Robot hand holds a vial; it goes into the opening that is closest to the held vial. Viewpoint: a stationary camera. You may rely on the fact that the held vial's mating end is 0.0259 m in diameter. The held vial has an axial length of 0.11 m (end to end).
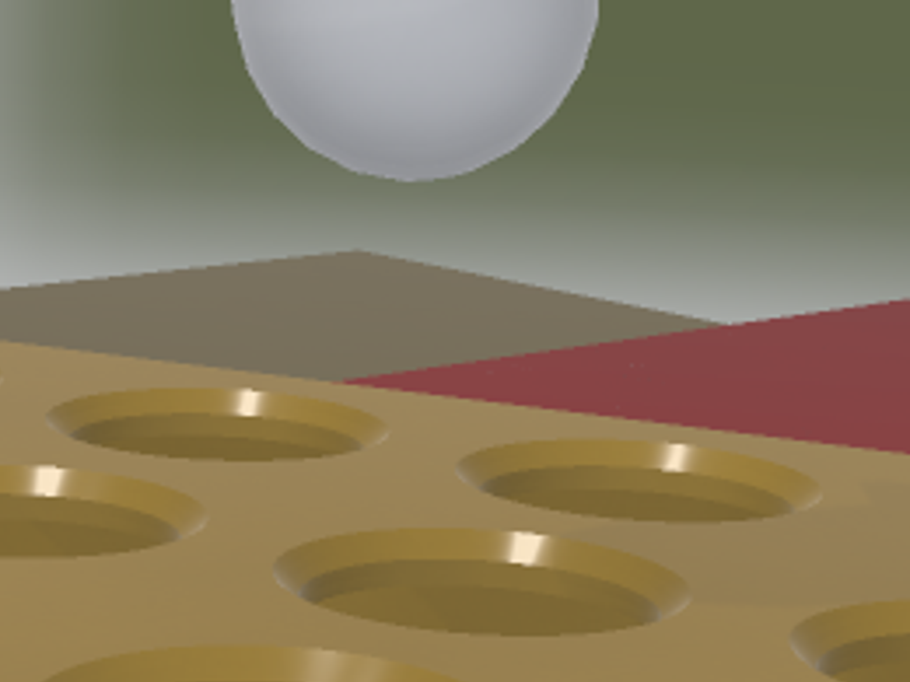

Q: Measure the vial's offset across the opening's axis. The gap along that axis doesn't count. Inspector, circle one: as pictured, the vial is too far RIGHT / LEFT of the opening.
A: Left

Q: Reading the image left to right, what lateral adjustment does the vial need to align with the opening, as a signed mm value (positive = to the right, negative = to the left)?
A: +5.3 mm

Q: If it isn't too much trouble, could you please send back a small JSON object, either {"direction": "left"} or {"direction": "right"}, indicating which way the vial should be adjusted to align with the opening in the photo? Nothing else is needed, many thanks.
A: {"direction": "right"}

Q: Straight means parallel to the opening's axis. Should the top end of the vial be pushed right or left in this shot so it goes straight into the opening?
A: Right.

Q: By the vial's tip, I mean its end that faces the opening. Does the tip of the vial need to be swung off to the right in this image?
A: No.

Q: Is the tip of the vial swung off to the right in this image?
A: Yes.
